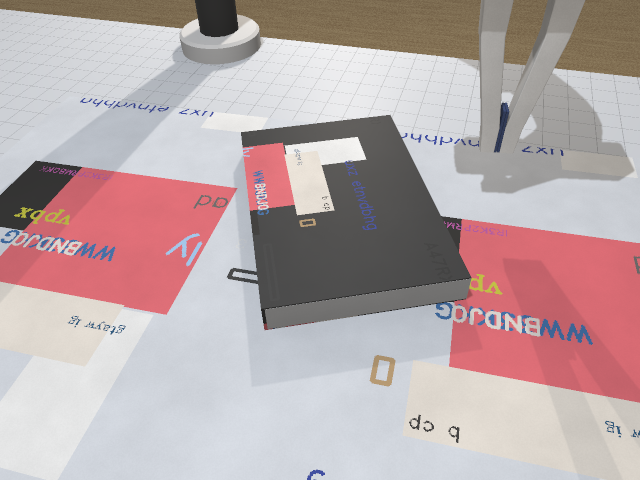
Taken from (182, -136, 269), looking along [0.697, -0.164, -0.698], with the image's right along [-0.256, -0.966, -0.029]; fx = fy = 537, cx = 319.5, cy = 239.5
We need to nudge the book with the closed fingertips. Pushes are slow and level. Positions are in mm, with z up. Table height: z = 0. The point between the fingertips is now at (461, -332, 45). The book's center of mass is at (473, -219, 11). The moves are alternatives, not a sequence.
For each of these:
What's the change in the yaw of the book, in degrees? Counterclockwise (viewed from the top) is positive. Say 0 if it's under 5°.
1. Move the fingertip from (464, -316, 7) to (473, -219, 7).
0
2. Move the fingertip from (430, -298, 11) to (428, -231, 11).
-25
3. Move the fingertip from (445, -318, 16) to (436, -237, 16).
-22
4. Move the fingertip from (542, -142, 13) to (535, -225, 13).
-31
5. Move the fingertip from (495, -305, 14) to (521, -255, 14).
21
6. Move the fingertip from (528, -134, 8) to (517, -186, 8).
-14
